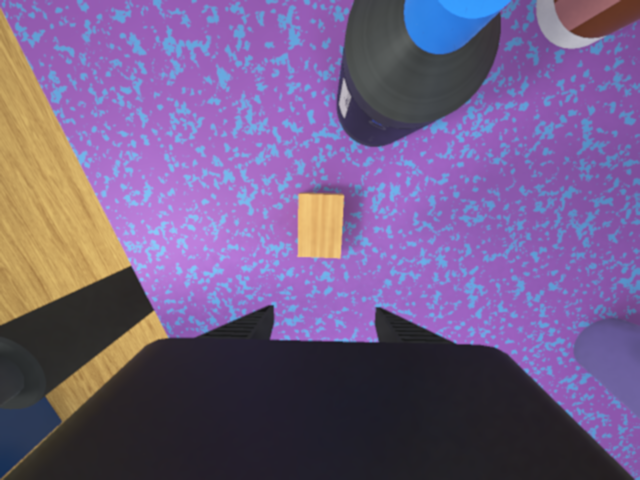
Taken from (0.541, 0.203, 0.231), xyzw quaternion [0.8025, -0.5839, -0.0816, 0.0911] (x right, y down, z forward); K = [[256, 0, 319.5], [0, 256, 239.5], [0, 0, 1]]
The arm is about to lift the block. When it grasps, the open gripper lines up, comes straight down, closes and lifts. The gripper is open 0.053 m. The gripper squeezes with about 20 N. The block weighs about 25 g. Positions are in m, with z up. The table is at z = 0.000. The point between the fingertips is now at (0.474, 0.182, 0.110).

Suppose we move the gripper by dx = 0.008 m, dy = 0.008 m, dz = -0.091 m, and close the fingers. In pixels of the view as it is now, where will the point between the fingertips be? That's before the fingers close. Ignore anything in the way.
(318, 248)

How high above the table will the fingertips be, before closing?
0.018 m

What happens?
It's held firmly, and lifts cleanly.
